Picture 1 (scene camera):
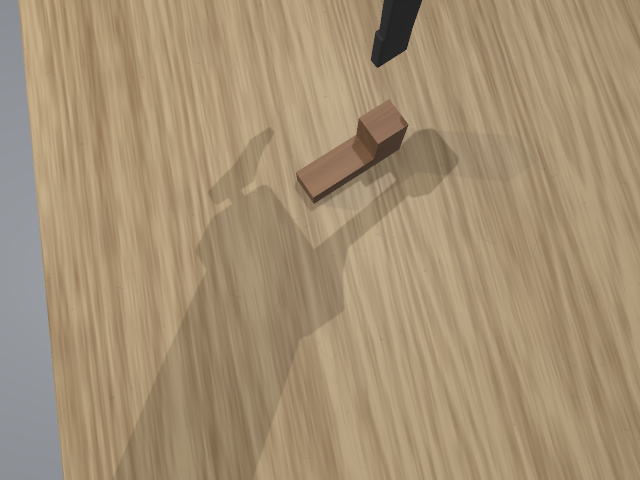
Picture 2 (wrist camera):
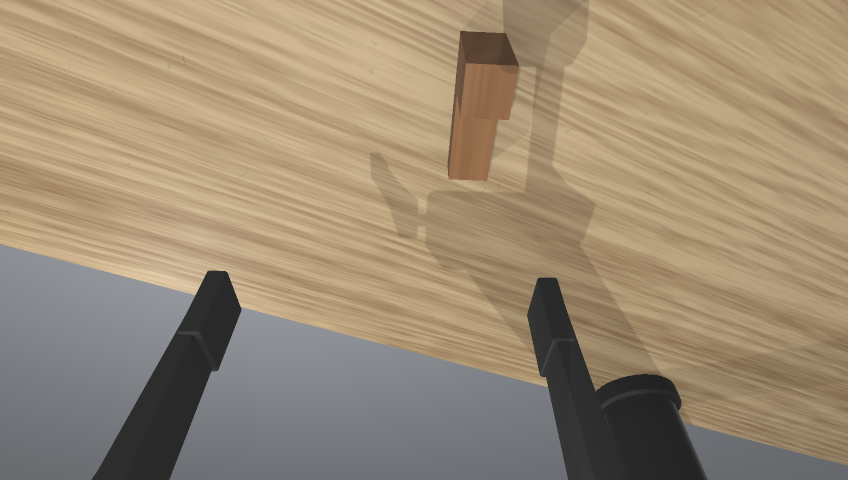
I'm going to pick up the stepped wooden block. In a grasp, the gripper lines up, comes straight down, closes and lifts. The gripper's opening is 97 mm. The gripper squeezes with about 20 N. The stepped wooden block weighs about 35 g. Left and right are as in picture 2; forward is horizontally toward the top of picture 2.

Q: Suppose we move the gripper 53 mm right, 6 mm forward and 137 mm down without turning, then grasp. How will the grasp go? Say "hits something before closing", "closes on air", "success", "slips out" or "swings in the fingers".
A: success

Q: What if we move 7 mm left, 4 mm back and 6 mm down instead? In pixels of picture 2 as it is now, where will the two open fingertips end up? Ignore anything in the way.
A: (224, 284) and (507, 290)

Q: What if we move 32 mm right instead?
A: (334, 291) and (629, 296)

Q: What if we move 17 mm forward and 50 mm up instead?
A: (140, 411) and (584, 418)

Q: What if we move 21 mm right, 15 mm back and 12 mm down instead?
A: (313, 293) and (574, 299)

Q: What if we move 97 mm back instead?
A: (293, 428) and (498, 431)

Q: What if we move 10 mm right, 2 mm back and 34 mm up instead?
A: (235, 391) and (590, 396)

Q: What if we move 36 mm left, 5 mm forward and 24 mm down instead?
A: (153, 231) and (424, 237)

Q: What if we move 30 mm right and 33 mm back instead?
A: (340, 349) and (596, 354)
